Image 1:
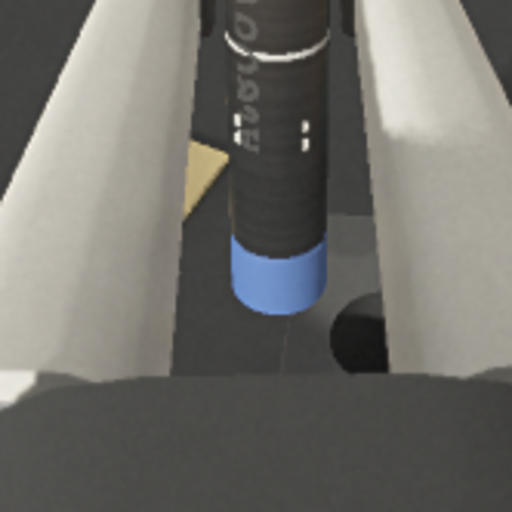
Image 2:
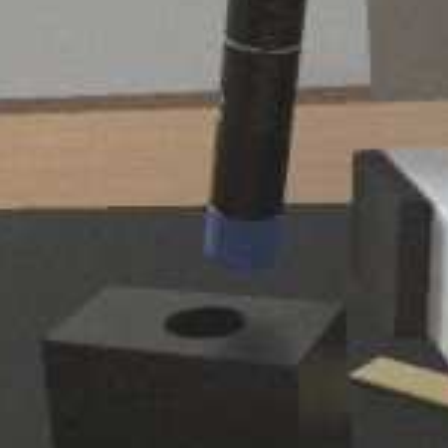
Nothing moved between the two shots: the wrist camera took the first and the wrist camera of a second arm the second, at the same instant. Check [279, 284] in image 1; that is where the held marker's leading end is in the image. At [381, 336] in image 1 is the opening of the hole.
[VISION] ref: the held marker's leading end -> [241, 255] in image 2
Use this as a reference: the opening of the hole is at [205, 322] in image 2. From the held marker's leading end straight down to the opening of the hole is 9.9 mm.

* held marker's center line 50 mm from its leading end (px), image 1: [277, 52]
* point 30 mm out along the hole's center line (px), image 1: [370, 229]
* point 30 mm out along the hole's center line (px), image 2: [194, 197]
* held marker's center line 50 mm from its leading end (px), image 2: [261, 57]
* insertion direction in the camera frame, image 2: [0.11, 0.97, 0.24]
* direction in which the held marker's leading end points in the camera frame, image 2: [-0.04, 0.92, 0.39]
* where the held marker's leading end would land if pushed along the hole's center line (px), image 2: [244, 294]
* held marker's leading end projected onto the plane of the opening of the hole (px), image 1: [285, 317]

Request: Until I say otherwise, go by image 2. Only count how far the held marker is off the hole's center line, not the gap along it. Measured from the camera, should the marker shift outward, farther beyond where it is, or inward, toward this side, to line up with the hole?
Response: Inward

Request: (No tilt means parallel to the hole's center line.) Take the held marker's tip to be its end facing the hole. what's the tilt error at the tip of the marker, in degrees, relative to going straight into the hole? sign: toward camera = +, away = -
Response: -8°

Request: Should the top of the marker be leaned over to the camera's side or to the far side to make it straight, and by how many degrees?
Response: To the far side, 8 degrees.

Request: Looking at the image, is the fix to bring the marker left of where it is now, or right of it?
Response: The fix is to bring it left.

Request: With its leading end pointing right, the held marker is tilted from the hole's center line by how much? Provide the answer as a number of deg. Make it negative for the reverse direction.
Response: -9

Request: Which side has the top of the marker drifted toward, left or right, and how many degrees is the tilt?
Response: Right, 9°

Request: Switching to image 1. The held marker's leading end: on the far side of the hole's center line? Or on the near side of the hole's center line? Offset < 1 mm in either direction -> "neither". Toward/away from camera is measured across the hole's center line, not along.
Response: far side

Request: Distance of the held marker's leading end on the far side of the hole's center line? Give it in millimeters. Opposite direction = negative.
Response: 7.1

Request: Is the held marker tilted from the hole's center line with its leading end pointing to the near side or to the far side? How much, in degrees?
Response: near side, 10 deg

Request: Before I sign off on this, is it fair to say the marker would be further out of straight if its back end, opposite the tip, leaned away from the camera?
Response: Yes
